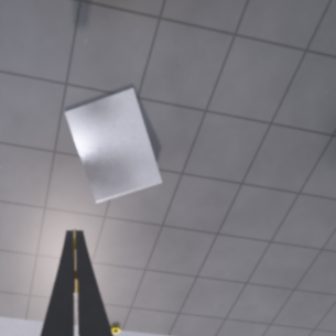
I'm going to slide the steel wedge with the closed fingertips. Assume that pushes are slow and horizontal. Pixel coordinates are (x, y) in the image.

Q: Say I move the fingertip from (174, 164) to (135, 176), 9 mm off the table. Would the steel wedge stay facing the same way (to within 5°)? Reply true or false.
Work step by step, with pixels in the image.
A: In the image, it goes mostly left.
The center of mass is at (116, 156).
The push's line passes below the center of mass.
Pushing left, below the center of mass, turns it clockwise.
Answer: false
